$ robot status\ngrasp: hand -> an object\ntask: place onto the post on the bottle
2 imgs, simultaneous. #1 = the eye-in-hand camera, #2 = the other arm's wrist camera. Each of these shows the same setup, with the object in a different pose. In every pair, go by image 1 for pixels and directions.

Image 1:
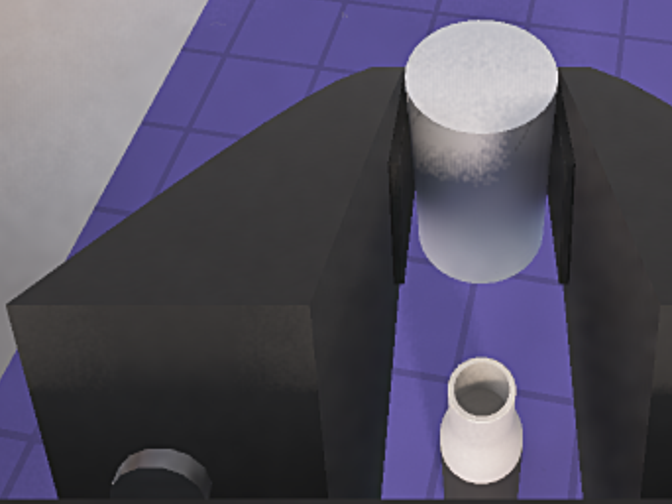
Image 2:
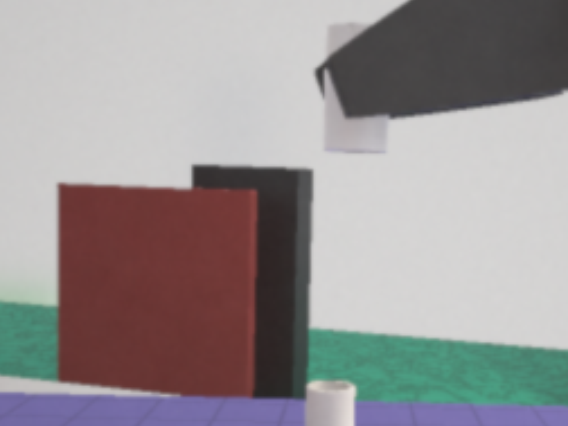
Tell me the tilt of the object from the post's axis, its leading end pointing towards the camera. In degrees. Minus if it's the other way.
0

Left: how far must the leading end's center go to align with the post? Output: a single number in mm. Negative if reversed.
-0.3

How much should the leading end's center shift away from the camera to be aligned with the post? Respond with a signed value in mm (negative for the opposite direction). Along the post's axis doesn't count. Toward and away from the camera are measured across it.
4.6

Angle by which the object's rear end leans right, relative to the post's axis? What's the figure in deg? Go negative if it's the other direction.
0
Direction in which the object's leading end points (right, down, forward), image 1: [0.00, 0.66, 0.75]

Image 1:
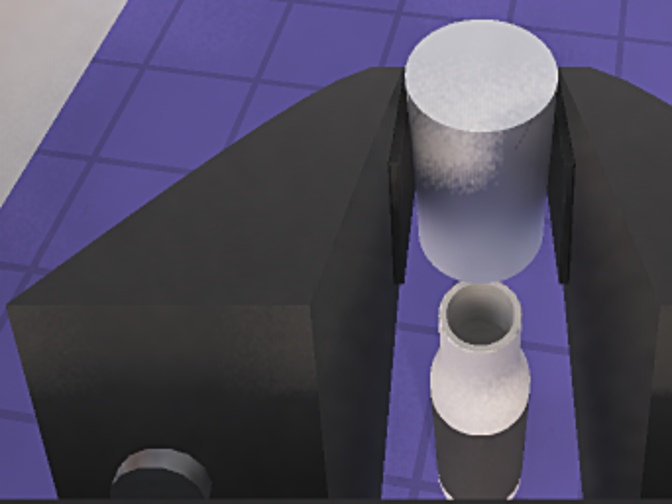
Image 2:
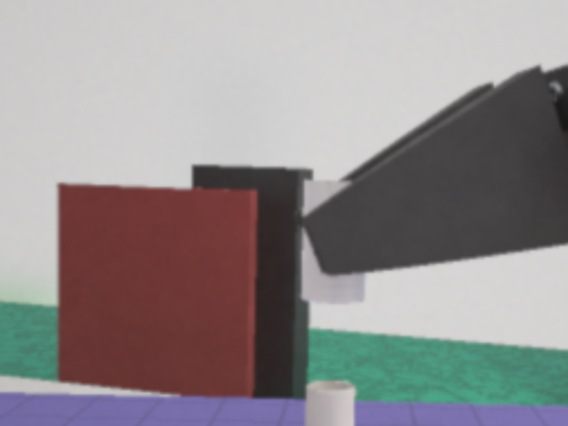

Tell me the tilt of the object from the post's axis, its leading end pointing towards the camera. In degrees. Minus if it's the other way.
0

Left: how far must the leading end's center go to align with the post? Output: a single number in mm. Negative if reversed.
0.0

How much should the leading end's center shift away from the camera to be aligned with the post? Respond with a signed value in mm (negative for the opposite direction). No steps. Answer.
0.0

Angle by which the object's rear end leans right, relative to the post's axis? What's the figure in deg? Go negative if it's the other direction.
0
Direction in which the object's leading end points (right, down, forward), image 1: [0.00, 0.67, 0.74]

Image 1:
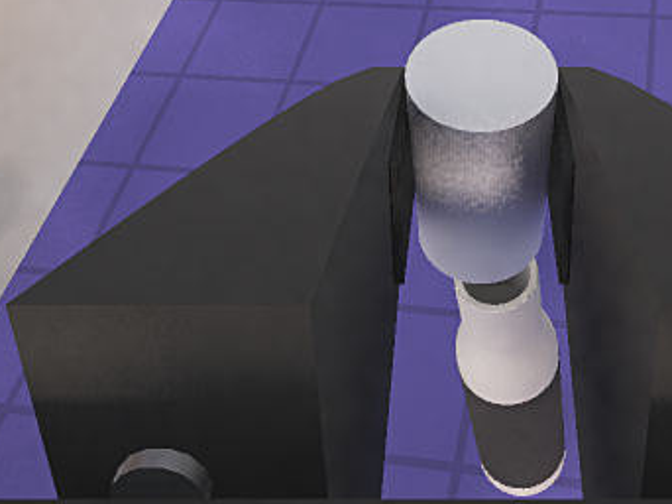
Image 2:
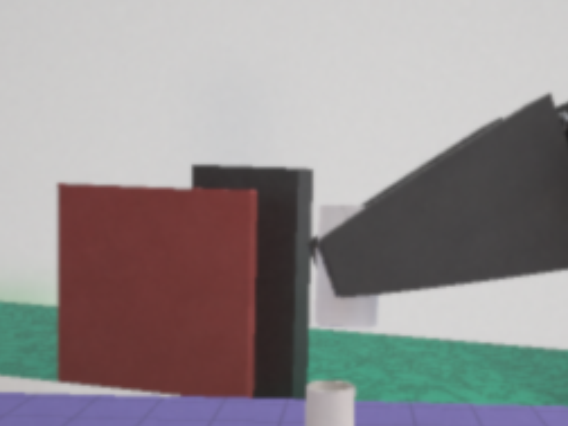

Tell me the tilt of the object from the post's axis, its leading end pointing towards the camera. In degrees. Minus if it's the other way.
-2

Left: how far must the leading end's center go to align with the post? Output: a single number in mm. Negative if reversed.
-1.2

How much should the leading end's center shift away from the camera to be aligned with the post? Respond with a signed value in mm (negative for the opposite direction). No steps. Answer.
3.3

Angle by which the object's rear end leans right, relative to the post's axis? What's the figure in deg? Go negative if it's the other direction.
5
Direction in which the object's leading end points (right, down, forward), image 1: [0.00, 0.67, 0.74]
